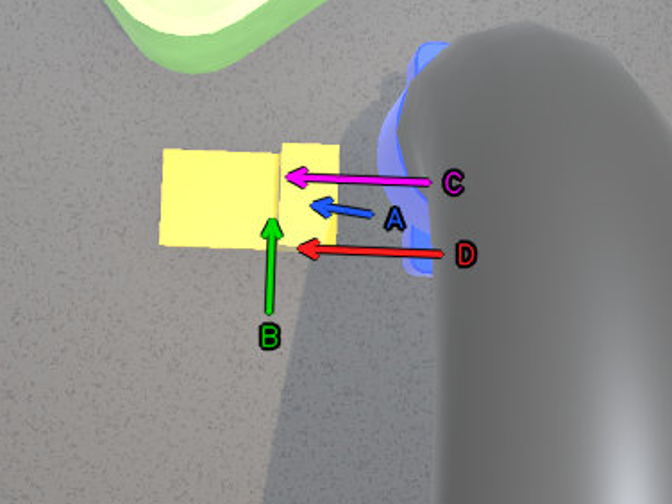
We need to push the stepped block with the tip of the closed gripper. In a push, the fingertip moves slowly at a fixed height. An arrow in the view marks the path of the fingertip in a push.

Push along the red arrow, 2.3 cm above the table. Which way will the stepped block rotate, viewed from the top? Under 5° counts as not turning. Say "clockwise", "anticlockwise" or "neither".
clockwise
